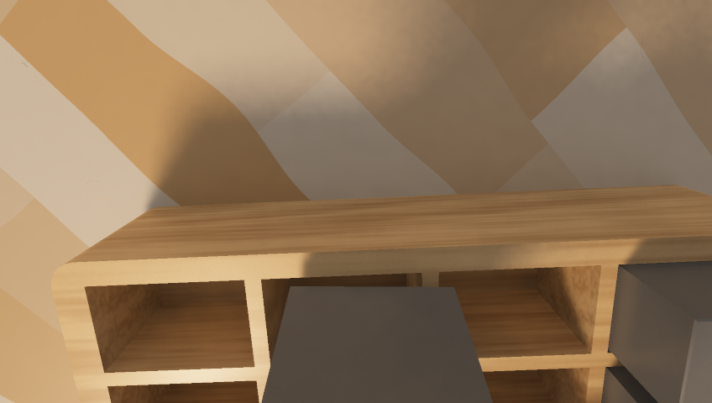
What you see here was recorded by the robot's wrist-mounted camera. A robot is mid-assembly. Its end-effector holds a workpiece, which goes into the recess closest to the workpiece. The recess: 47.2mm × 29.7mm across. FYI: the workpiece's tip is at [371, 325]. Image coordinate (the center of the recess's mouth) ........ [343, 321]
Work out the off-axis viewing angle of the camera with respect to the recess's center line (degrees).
31
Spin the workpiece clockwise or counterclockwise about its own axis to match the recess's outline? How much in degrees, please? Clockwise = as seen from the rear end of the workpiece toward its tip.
3° counterclockwise
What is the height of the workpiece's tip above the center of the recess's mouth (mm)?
3.8
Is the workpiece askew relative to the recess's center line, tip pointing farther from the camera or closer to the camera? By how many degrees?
8° closer
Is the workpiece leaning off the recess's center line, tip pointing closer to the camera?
Yes
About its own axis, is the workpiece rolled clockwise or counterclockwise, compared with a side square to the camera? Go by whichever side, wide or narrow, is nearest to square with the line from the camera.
Clockwise
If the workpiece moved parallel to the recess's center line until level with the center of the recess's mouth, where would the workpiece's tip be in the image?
[371, 319]
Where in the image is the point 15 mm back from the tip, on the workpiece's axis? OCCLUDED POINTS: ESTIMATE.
[372, 363]
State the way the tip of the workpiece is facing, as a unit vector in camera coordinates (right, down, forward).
[0.01, -0.41, 0.91]
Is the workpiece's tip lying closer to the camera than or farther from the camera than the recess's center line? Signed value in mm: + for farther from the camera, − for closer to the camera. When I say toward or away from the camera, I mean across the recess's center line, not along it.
-0.6
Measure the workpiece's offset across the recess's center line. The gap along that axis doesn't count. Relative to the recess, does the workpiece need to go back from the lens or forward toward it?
Back from the lens, 0.6 mm.
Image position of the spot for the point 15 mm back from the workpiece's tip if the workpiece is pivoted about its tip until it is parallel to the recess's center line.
[373, 357]
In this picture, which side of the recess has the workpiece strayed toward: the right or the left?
It has strayed toward the right.
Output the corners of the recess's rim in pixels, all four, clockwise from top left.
[260, 279], [422, 272], [422, 360], [270, 366]
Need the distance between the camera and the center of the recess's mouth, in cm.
13.8 cm
